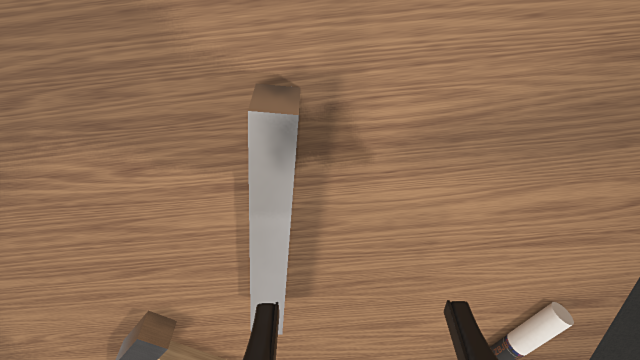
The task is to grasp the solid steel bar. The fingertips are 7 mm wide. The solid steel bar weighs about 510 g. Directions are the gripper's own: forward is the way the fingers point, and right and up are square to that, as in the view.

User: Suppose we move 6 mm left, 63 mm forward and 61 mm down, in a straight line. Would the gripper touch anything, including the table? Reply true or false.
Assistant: true

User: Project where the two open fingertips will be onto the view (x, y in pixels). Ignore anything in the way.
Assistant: [284, 276] and [386, 275]

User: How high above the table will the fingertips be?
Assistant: 7 mm
